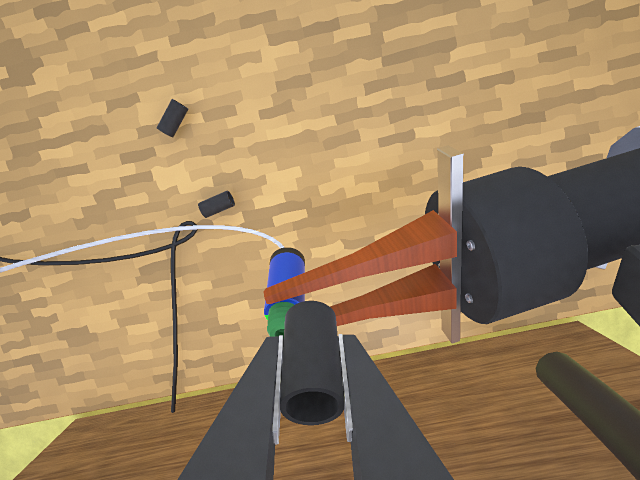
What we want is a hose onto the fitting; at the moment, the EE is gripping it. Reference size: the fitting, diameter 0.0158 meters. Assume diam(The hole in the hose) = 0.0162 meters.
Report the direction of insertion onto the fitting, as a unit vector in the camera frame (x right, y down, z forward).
[-0.03, -0.56, 0.83]
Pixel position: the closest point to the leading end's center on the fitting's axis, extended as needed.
(281, 366)
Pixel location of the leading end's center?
(310, 318)
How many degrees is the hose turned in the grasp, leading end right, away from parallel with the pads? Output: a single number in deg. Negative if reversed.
0.0
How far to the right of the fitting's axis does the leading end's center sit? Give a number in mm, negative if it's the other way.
11.5
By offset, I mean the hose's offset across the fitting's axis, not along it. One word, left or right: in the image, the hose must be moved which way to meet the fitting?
left
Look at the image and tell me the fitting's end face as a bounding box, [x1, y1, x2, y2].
[270, 325, 296, 343]
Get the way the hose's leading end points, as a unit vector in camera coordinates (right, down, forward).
[-0.03, -0.56, 0.83]
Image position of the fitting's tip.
(283, 334)
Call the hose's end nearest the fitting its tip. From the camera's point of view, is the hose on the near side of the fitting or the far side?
The near side.
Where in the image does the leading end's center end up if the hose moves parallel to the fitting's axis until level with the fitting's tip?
(309, 288)
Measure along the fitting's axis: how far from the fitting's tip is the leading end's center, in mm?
18.0 mm
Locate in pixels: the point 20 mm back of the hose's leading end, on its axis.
(311, 361)
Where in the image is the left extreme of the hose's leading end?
(284, 318)
